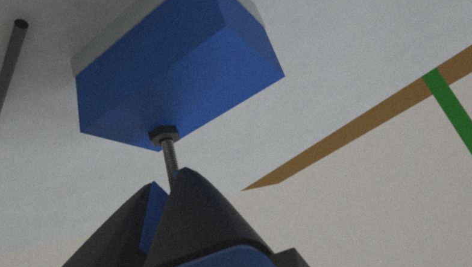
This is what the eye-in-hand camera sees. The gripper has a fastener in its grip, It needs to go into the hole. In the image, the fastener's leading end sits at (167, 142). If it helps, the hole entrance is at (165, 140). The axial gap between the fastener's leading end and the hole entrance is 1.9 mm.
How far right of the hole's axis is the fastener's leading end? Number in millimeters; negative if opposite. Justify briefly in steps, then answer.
Tip at (167, 142), hole at (165, 140)
Gap along the axis ≈ 1.9 mm
Pushed straight in, it lands at (166, 138)
Its miss has a component of 1.3 px right
Scale that way ≈ 2.47 px/mm
Offset = 1.3 / 2.47 = 0.5 mm
So: 0.5
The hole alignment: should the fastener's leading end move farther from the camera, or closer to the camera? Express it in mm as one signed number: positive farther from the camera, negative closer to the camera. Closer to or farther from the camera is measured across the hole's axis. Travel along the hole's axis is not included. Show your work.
Tip at (167, 142), hole at (165, 140)
Gap along the axis ≈ 1.9 mm
Pushed straight in, it lands at (166, 138)
Its miss has a component of 2.2 px closer to the camera
Scale that way ≈ 1.08 px/mm
Offset = 2.2 / 1.08 = 2.0 mm
So: 2.0
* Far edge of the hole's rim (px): (166, 143)
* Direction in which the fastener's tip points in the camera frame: [-0.25, -0.81, 0.52]
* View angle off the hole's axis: 64°
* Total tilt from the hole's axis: 5°
